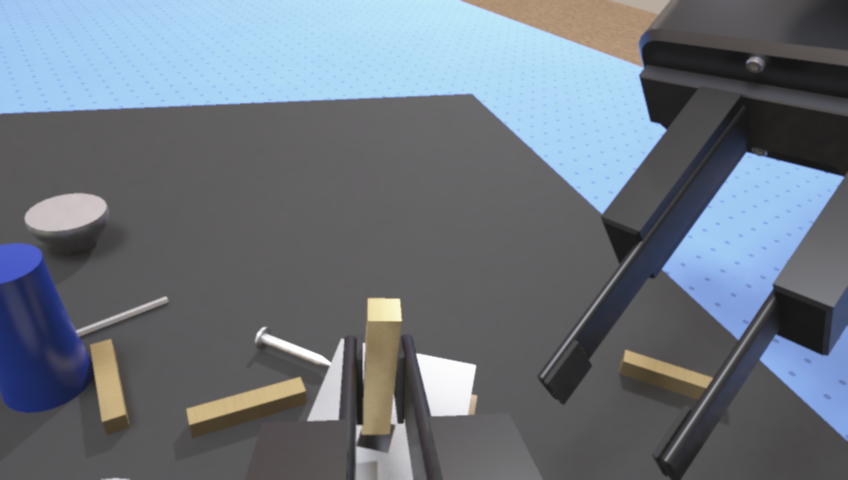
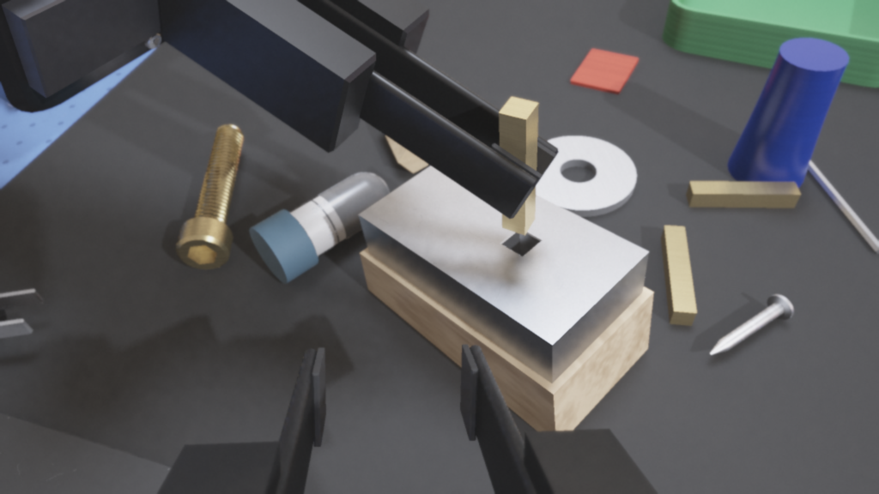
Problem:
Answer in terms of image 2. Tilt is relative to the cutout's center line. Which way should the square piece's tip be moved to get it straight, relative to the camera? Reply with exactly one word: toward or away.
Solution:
toward

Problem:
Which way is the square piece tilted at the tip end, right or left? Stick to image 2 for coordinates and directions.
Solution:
Left

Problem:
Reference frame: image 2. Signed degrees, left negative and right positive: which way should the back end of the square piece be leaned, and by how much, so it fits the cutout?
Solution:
-2°

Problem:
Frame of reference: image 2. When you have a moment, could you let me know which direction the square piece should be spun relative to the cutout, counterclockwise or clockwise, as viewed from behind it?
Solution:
Clockwise

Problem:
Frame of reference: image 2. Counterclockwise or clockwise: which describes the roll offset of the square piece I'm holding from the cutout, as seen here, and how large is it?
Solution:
Counterclockwise, 16°.
